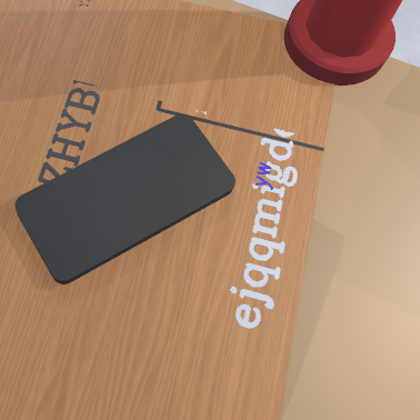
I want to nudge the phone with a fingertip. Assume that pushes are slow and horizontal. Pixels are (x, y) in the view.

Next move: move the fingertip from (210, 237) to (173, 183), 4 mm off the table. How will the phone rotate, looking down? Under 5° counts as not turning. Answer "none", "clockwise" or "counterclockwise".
counterclockwise
